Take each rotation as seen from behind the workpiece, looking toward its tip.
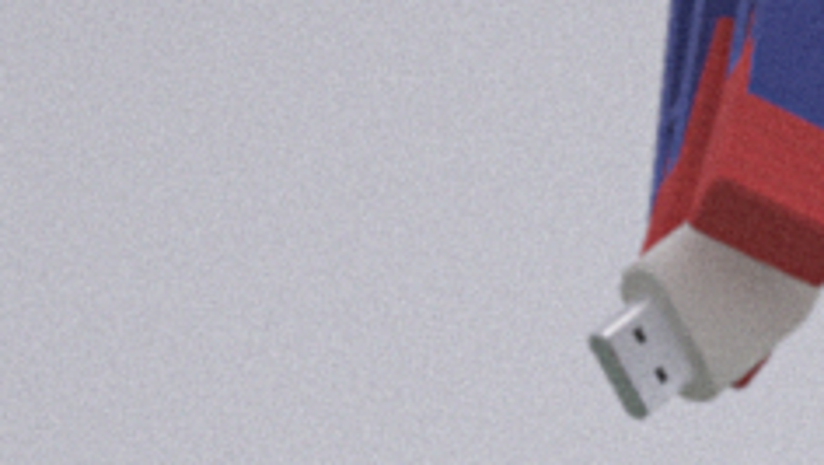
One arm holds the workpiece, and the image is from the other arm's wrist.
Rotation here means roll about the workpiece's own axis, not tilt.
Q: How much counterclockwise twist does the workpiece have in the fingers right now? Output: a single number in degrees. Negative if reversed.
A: 26
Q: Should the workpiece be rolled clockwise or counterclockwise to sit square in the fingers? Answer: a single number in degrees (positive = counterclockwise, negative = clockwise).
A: -26
